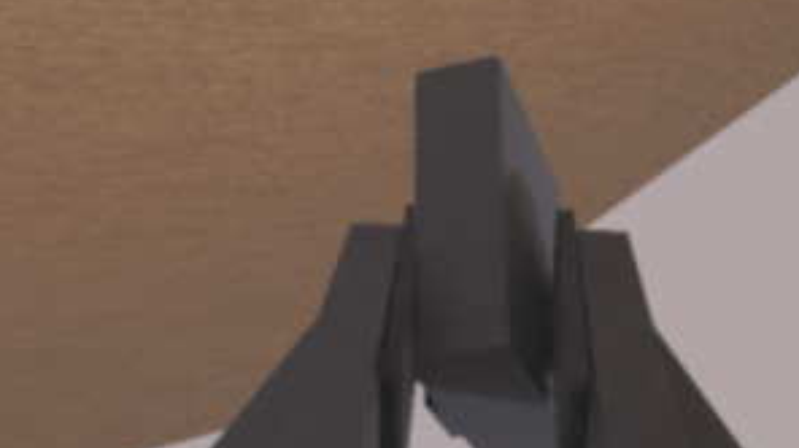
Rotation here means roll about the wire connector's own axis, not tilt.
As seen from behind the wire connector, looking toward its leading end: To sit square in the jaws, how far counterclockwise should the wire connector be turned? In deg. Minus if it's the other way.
-18
